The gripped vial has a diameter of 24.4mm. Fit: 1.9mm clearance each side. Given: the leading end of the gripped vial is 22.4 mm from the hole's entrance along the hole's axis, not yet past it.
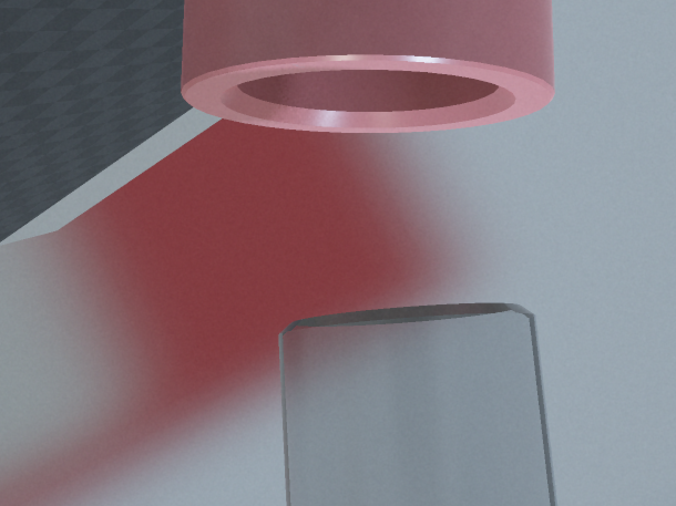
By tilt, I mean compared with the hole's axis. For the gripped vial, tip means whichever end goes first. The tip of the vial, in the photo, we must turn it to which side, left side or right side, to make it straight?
right
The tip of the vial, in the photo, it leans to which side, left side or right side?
left
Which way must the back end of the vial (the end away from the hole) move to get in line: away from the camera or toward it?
Away from the camera
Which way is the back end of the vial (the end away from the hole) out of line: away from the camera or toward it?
Toward it
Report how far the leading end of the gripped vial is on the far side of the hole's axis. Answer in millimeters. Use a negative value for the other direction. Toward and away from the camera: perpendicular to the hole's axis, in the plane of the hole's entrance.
-9
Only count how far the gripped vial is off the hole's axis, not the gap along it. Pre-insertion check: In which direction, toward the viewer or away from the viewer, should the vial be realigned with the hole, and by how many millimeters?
Away from the viewer, 9 mm
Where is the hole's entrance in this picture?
[368, 103]
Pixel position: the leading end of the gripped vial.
[405, 315]
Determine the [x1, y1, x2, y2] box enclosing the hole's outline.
[236, 74, 499, 125]
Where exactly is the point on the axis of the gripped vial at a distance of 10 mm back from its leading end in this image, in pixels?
[414, 425]
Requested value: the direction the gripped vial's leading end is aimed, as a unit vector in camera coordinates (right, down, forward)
[-0.07, -0.96, 0.27]
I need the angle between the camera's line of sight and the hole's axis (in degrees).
79°
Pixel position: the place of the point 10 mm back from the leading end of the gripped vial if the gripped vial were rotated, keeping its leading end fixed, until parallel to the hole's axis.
[406, 424]
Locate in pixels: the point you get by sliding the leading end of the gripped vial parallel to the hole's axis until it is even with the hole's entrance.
[404, 86]
